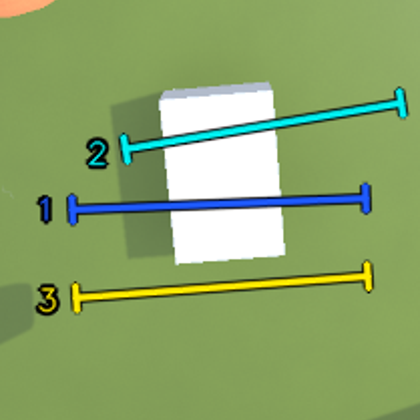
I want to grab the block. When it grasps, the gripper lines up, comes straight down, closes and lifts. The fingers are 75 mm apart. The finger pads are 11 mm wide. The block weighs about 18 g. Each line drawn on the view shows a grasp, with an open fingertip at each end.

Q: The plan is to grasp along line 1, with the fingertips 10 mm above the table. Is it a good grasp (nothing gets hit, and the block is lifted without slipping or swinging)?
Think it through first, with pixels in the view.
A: Open fingertips: [72, 209] and [365, 198]
Way in: clear.
The fingers overlap it by 8 mm from their tips.
Width at the pads: 27 mm
Once gripped, the pads press on it head-on.
Weight: about 18 g
Center of mass: [223, 170], 8 mm horizontally from the middle of where it's gripped
The pads can hold that.
Answer: Yes.
